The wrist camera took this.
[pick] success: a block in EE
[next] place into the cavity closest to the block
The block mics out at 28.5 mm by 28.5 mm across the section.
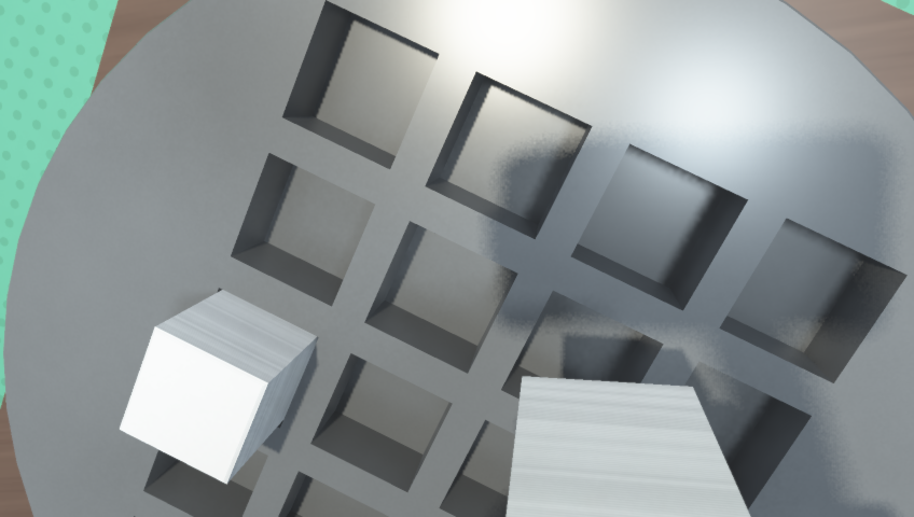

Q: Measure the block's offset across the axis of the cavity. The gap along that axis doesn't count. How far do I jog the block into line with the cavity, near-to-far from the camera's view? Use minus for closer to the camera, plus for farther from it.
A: +4.0 mm
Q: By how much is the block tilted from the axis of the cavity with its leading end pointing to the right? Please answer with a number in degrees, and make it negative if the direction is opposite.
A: 0
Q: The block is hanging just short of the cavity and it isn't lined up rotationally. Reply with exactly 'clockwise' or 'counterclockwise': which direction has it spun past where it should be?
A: counterclockwise
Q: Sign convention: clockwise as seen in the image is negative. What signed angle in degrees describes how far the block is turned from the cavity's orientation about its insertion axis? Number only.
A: 24
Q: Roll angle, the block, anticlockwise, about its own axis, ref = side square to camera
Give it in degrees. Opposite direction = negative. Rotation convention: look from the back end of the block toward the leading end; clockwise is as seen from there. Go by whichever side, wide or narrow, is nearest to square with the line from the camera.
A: -9
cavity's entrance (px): [580, 367]
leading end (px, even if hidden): [600, 453]
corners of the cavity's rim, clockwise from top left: [553, 290], [663, 343], [606, 441], [500, 389]
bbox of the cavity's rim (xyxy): [500, 290, 663, 441]
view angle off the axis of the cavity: 22 deg
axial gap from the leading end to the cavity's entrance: 50.8 mm
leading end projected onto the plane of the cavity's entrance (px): [590, 351]
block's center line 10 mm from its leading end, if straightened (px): [604, 484]
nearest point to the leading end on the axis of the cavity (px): [586, 474]
